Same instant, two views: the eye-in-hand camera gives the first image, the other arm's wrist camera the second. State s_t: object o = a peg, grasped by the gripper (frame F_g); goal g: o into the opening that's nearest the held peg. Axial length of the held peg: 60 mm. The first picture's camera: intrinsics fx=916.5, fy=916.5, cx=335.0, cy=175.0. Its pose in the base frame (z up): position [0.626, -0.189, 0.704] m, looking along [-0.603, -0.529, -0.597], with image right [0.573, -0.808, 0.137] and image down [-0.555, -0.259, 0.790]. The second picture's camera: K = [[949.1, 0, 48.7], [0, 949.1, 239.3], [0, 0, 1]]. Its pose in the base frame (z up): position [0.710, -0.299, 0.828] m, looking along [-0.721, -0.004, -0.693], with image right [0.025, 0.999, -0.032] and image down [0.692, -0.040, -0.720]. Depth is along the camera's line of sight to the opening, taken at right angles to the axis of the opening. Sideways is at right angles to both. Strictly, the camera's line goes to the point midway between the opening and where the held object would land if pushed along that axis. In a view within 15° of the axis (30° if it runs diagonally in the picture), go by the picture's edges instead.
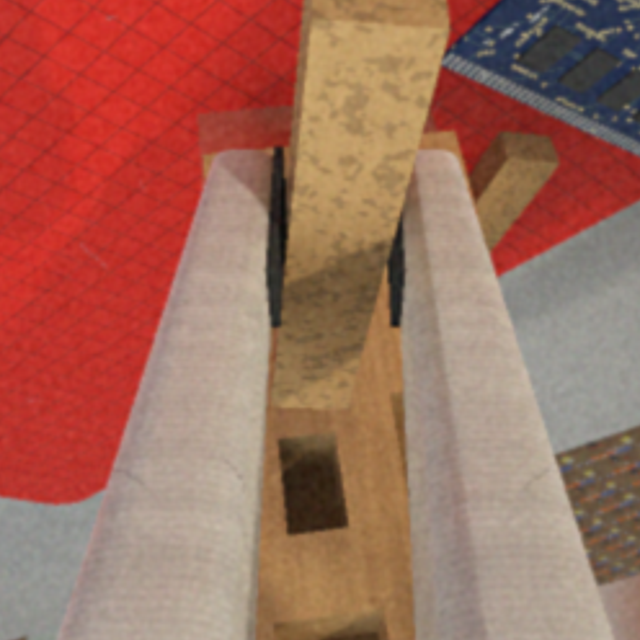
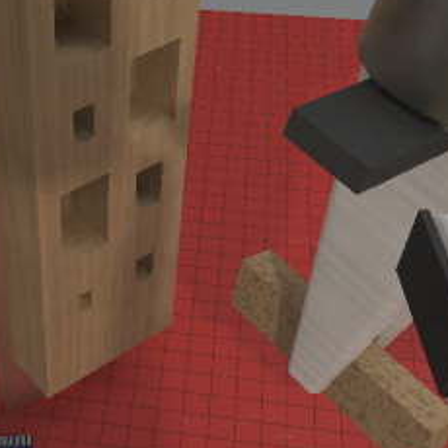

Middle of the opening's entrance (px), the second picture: (148, 187)
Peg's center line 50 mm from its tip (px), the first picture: (360, 55)
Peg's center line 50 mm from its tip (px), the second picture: (398, 414)
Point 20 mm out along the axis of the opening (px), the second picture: (198, 226)
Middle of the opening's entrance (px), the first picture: (312, 481)
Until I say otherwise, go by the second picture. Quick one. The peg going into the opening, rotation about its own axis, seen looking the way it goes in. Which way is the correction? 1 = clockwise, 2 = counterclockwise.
2
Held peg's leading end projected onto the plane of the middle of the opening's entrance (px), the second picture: (148, 194)
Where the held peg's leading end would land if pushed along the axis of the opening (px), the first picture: (311, 466)
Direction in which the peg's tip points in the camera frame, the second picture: [-0.52, -0.58, 0.63]
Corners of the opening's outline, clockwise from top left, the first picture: (277, 438), (335, 431), (349, 527), (287, 536)
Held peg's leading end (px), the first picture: (310, 350)
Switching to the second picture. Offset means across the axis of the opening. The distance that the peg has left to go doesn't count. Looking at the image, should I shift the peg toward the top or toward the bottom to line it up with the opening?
Shift it toward the top of the image.
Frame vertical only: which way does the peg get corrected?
Toward the top
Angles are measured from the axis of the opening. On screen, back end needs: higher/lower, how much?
Higher, 4°
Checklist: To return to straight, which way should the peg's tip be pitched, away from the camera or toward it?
The tip should be pitched 3° toward the camera.
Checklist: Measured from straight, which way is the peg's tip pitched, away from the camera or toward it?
The tip is pitched 3° away from the camera.
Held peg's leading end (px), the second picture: (250, 276)
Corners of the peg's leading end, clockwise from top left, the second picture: (242, 259), (270, 249), (256, 292), (230, 302)
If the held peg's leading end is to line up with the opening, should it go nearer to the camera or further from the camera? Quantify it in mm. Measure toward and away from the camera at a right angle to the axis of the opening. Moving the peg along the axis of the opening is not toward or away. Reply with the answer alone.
Nearer, 1.8 mm
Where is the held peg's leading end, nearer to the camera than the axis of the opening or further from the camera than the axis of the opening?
Further
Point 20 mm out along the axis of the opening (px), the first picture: (311, 432)
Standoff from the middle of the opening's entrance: 39.7 mm
